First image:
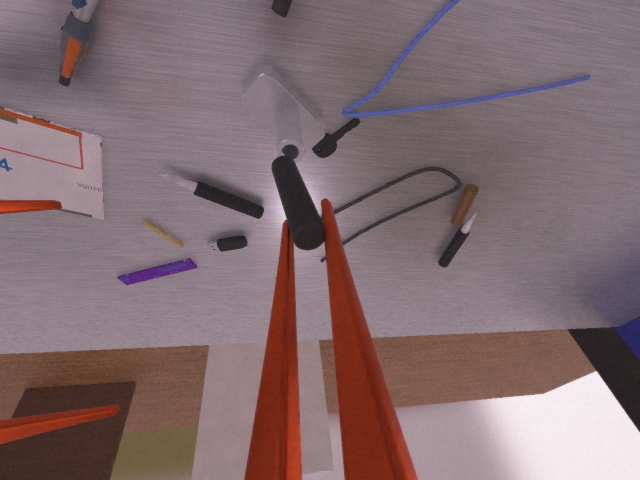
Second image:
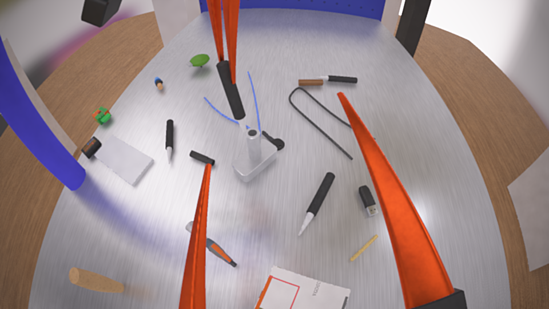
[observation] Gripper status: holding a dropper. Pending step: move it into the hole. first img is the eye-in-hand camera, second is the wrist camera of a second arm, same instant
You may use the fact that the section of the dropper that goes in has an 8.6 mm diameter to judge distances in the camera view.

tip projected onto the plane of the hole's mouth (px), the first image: (275, 144)
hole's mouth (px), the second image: (252, 132)
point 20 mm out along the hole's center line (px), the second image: (251, 120)
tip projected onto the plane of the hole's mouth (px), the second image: (247, 138)
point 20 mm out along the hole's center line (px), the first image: (291, 171)
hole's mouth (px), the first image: (290, 152)

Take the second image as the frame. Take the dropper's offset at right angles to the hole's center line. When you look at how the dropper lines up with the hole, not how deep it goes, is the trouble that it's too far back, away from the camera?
No

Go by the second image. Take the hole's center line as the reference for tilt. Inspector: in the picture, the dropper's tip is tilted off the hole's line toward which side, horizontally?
Right

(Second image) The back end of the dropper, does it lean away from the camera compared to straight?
Yes
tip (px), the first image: (275, 145)
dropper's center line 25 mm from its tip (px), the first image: (281, 162)
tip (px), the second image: (247, 137)
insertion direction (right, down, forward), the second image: [0.00, 0.61, 0.80]

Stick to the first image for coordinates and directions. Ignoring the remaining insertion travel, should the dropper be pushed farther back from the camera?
Yes.

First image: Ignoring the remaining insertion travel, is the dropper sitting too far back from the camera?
No.
